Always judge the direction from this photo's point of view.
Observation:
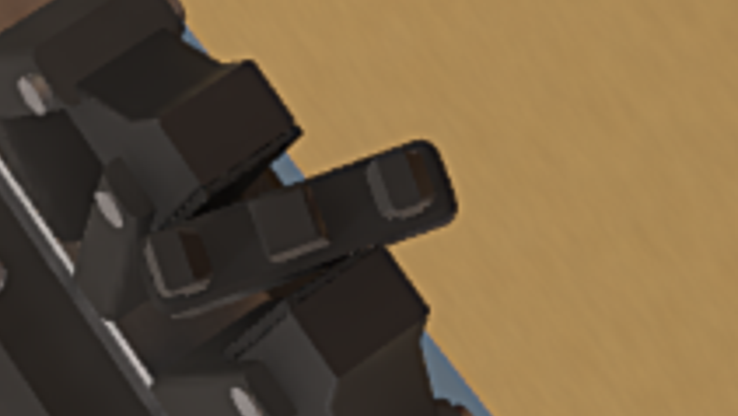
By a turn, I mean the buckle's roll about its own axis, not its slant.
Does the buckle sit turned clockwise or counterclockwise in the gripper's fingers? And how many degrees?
Clockwise, 16 degrees
